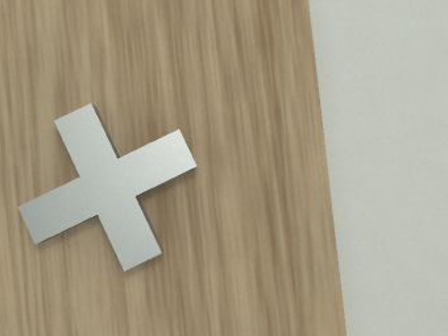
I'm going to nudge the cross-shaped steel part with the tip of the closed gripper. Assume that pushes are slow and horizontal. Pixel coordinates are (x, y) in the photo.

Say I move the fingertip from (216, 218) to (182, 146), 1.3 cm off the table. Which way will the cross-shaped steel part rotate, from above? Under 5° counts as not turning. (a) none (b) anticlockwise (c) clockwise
b

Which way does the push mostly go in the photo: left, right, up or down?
up
